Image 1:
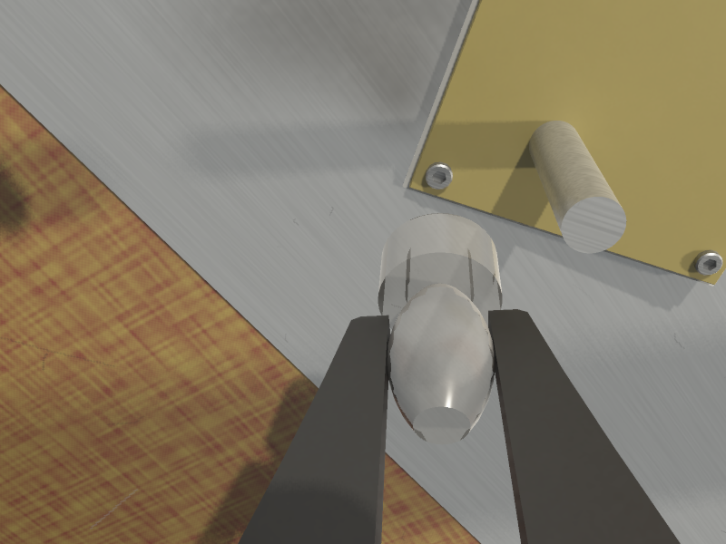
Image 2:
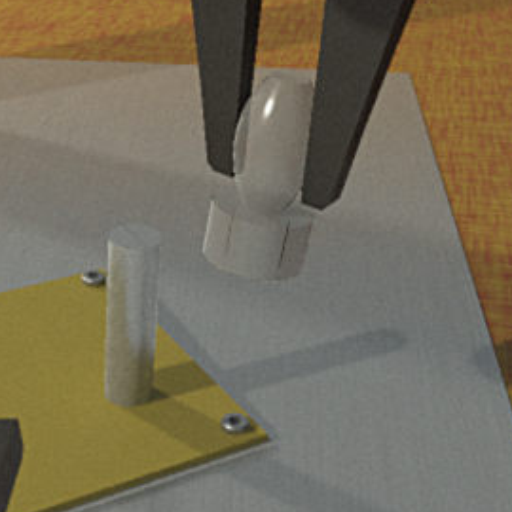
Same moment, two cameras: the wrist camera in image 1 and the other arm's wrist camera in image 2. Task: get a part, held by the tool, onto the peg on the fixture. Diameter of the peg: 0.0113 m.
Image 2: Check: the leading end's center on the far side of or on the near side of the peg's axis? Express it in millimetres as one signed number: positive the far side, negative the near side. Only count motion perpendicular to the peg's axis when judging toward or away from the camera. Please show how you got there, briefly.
Image 2: leading end at (252, 258), peg at (135, 236)
Image 1: leading end at (438, 260), peg at (593, 225)
Let g be the gap along the axis, d the offset away from image 2's camera, and s the offset to the right in image 2
s ≈ 24.7 mm
In image 2 it looks -3.3 mm out along the axis: 0.88 g + 0.48 d - 0.03 s = -3.3
In image 1 it looks -5.9 mm out along the axis: 0.5 g + 0.86 d + 0.12 s = -5.9
Solving: g = 4.0 mm, d = -12.6 mm
Answer: -12.6
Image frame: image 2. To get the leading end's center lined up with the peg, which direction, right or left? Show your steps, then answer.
Leading end at (252, 258), peg at (135, 236)
Gap along the axis ≈ 4.0 mm
Pushed straight on, it lands at (250, 275)
Its miss has a component of 118.3 px right
Scale that way ≈ 4.78 px/mm
Offset = 118.3 / 4.78 = 24.7 mm
Answer: Left
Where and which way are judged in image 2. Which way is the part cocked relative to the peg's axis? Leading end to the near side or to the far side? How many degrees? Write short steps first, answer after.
If it were straight, the part would be seen about 60° from end-on
It's seen about 66° from end-on
Its tail end leans 66 - 60 = 6° to the far side, so its leading end points to the near side
Answer: Near side, 6°
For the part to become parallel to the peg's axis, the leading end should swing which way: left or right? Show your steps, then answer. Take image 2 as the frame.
Leading end at (252, 258)
30 mm back along its center line: (282, 117)
If it were straight, that would be at (267, 120)
The difference has a component of 14.8 px right
At about 5.28 px/mm, that's 14.8 / 5.28 = 2.8 mm
Its tail end leans asin(2.8 / 30) = 5° that way, so its leading end points left
Answer: Right
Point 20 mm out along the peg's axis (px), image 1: (622, 283)
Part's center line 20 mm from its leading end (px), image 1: (440, 336)
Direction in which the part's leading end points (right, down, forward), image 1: [0.07, -0.61, 0.79]
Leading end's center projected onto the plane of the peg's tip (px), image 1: (438, 249)
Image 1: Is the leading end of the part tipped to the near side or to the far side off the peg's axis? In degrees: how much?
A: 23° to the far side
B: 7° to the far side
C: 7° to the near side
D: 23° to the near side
C
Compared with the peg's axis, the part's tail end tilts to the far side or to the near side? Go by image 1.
Far side
